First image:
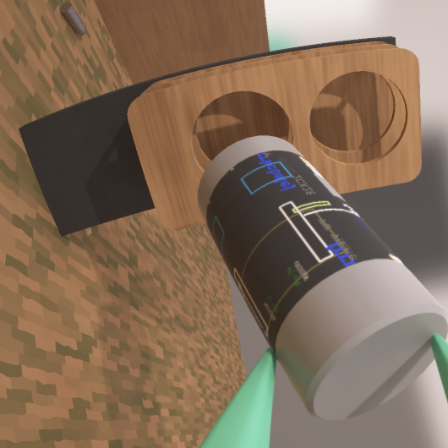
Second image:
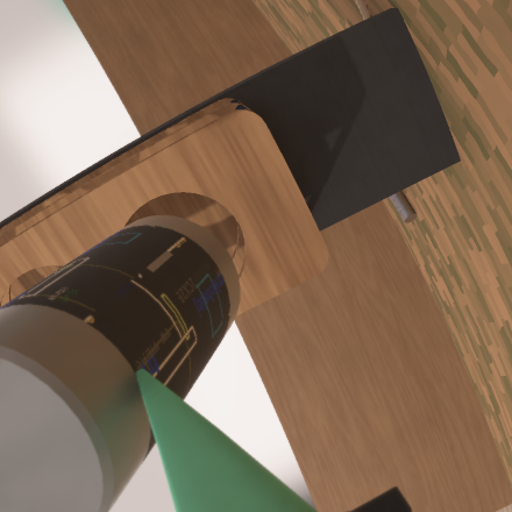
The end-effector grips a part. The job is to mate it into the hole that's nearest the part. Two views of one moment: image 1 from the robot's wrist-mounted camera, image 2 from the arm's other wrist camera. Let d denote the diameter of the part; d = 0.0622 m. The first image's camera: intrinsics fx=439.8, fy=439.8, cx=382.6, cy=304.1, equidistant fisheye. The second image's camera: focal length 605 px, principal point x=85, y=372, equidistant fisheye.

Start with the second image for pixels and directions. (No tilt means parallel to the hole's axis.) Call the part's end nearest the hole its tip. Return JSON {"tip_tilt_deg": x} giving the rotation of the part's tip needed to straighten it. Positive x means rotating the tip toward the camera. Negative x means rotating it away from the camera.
{"tip_tilt_deg": 5}

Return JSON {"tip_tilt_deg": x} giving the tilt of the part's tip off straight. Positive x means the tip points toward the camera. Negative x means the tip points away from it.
{"tip_tilt_deg": -5}

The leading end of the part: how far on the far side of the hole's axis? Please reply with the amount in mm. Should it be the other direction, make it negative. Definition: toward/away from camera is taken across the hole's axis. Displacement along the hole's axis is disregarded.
-8

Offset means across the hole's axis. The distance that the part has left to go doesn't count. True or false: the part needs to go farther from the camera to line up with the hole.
True
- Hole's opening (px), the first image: x=242, y=141
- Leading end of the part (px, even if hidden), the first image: x=251, y=186
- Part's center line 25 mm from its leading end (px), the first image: x=269, y=211
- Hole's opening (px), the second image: x=182, y=254
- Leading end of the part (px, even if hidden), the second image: x=170, y=285
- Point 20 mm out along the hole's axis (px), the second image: x=184, y=269
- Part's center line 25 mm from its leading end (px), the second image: x=149, y=306
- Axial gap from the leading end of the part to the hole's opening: 55 mm
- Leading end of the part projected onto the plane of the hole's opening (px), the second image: x=166, y=241
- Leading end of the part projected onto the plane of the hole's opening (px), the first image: x=250, y=154

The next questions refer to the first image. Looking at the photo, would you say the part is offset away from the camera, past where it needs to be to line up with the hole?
Yes
